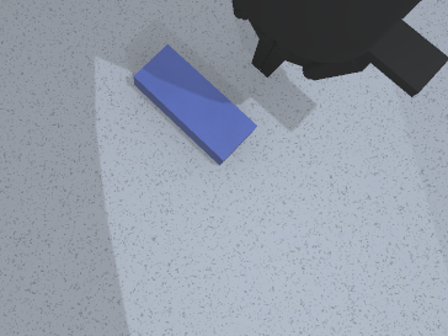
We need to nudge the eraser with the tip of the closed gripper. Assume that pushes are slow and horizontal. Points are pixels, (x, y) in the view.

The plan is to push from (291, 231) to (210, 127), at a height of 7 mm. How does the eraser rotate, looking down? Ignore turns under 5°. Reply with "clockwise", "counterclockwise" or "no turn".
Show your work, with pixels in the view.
In the view, it goes mostly up.
The center of mass is at (193, 104).
The push's line passes through the center of mass.
Pushing up, through the center of mass, slides it with almost no turn.
Answer: no turn
